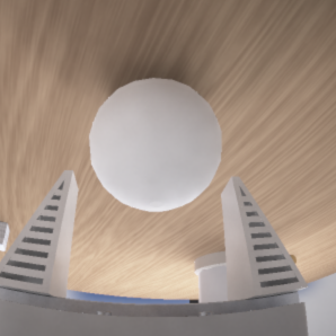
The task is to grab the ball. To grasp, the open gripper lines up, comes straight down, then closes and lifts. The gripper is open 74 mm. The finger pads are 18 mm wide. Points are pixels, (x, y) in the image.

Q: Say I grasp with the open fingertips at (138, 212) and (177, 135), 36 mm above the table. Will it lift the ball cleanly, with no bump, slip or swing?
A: No
